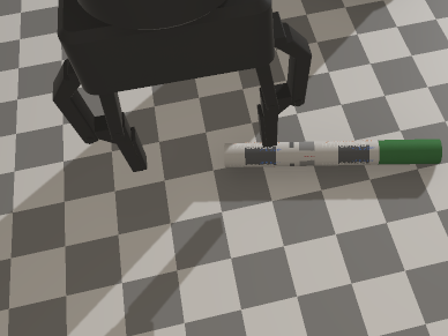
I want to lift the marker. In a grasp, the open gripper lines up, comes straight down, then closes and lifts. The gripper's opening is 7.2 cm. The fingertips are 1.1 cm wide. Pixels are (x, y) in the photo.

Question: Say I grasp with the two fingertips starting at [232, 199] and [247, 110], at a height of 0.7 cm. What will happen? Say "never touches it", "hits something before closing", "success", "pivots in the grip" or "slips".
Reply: success
